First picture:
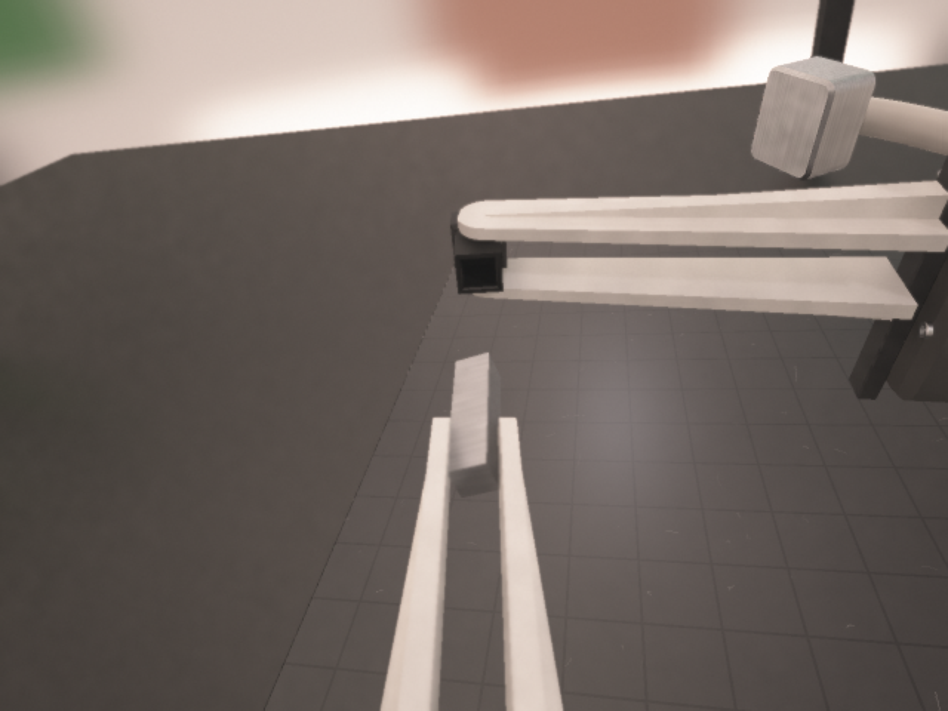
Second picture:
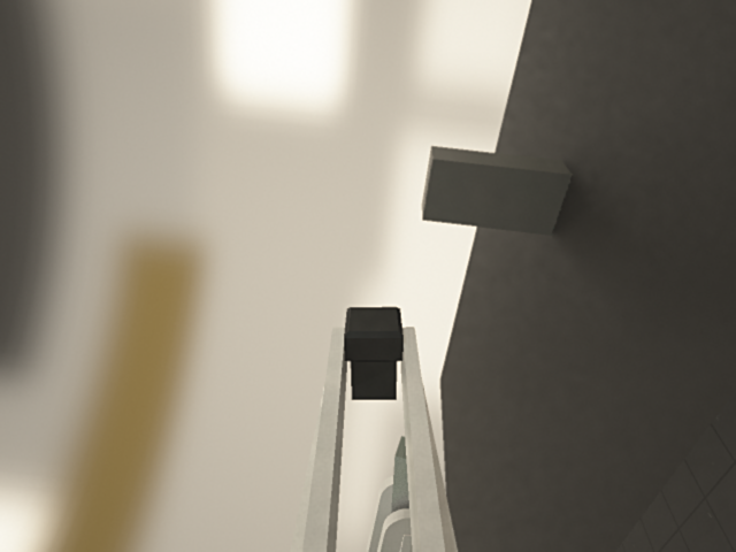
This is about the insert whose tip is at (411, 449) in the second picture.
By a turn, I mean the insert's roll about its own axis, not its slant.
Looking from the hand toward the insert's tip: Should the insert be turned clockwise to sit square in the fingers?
yes
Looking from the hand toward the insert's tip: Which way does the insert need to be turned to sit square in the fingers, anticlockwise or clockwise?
clockwise
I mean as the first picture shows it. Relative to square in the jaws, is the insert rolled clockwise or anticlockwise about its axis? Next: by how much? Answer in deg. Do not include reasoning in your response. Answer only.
anticlockwise, 21 deg
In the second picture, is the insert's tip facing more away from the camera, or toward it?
toward
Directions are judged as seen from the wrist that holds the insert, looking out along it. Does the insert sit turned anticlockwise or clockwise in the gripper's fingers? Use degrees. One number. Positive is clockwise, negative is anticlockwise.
-21
